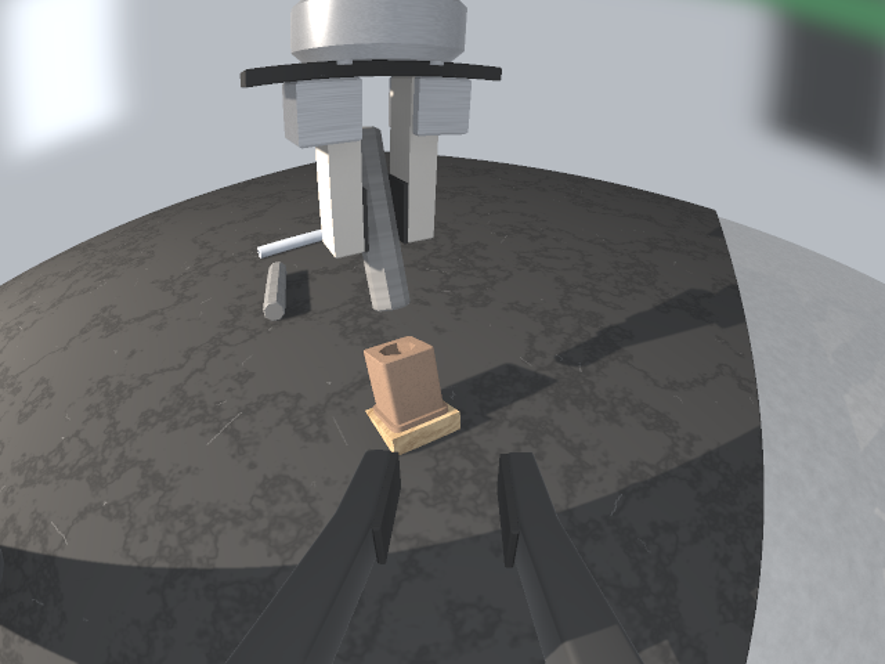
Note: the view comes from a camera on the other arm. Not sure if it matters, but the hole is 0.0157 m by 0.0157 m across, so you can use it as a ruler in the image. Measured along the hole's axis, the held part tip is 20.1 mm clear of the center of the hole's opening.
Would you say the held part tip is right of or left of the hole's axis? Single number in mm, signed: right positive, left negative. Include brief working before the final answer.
Leading end at (392, 307), hole at (397, 348)
Gap along the axis ≈ 20.1 mm
Pushed straight in, it lands at (400, 350)
Its miss has a component of 2.7 px right
Scale that way ≈ 2.22 px/mm
Offset = 2.7 / 2.22 = 1.2 mm
Answer: 1.2
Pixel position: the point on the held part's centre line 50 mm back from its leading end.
(371, 192)
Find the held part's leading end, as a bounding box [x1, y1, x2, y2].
[376, 303, 407, 311]
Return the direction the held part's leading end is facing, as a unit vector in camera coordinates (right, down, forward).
[0.16, 0.95, 0.26]
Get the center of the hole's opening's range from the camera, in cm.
18.1 cm
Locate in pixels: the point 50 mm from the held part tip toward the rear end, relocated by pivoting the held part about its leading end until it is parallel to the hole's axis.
(371, 191)
